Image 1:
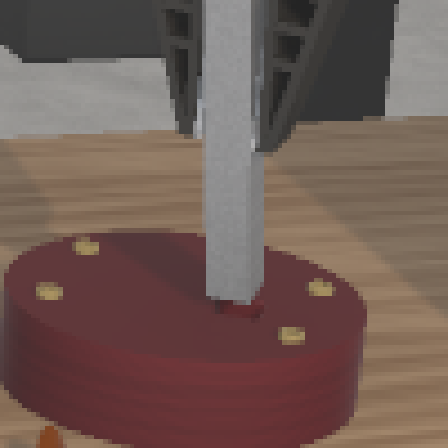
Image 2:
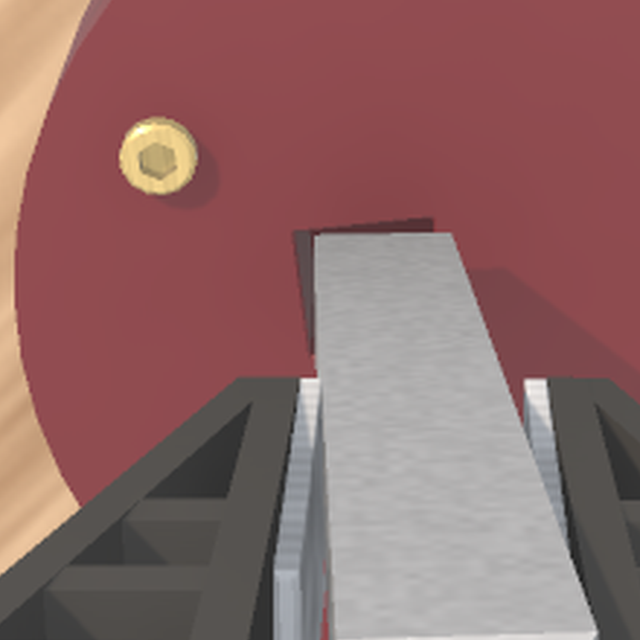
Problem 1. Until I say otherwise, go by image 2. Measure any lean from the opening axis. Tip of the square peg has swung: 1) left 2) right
1

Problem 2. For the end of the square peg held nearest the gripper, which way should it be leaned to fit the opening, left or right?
left

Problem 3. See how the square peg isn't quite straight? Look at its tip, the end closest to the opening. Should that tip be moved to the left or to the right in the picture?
Right

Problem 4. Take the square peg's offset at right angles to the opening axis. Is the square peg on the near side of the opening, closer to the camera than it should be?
Yes

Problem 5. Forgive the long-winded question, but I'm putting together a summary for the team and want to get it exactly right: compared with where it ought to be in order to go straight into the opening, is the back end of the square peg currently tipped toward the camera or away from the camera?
Toward

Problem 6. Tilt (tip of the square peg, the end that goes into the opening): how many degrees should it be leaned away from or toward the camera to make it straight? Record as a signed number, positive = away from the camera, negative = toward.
-12°

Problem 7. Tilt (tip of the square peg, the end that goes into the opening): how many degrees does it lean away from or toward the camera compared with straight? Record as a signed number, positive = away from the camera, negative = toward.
12°

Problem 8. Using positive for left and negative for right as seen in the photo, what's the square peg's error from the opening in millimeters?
-0.8 mm

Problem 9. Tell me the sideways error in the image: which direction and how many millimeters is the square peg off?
Right, 0.8 mm

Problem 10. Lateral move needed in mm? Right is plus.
-0.8 mm

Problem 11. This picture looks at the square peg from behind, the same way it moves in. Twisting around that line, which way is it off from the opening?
Clockwise.

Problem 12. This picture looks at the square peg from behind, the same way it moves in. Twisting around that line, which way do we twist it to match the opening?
Counterclockwise.
